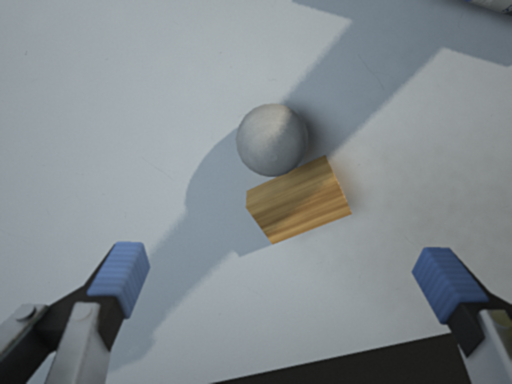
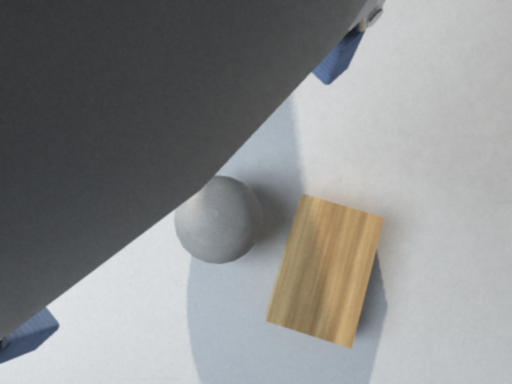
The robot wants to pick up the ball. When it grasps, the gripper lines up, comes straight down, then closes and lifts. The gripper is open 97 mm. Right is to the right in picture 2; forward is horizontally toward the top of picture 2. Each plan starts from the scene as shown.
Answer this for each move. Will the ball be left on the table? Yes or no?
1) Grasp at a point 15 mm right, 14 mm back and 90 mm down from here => Yes
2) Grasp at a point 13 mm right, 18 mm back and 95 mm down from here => Yes
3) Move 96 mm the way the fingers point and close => No
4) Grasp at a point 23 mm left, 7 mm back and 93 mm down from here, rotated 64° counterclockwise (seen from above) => Yes
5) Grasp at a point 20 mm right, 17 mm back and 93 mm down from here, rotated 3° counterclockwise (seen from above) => Yes
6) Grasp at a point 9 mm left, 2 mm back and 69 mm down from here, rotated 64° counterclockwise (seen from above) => Yes
